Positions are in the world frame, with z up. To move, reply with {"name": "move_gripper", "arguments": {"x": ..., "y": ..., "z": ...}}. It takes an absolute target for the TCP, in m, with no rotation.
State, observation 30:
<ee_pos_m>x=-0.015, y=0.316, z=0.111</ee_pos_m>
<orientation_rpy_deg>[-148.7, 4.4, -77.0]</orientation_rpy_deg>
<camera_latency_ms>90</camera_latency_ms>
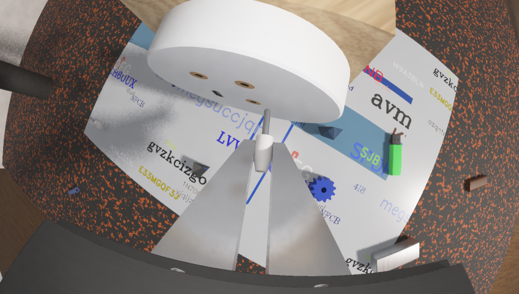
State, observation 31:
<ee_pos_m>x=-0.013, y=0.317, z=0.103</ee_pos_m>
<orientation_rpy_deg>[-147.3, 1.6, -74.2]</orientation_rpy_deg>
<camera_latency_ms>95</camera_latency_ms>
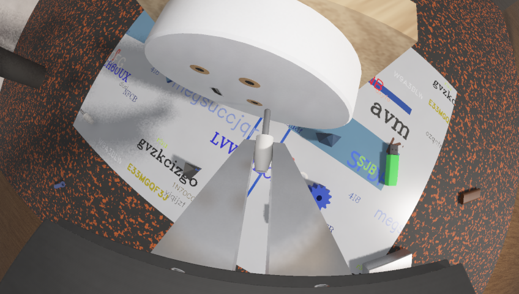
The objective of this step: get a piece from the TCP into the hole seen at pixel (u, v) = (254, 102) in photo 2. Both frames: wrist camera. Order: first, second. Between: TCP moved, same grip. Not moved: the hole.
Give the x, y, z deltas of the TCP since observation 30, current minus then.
x=0.002, y=0.001, z=-0.008

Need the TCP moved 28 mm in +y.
{"name": "move_gripper", "arguments": {"x": -0.013, "y": 0.345, "z": 0.103}}
